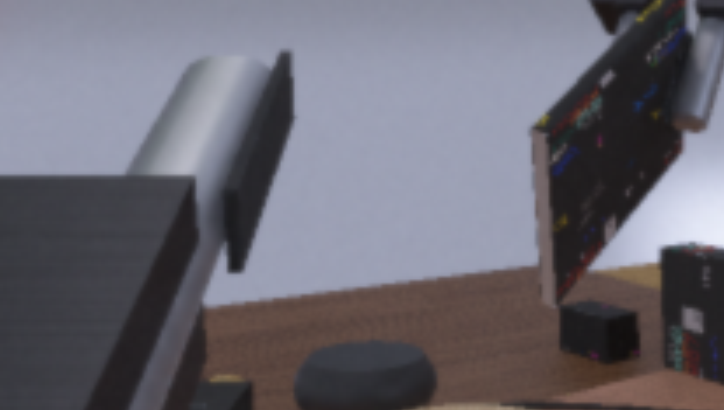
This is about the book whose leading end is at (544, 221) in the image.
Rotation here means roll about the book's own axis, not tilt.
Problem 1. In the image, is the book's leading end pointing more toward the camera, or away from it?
Toward

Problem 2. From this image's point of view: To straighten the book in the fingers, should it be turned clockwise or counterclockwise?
Counterclockwise

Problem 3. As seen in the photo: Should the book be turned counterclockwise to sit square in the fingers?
Yes
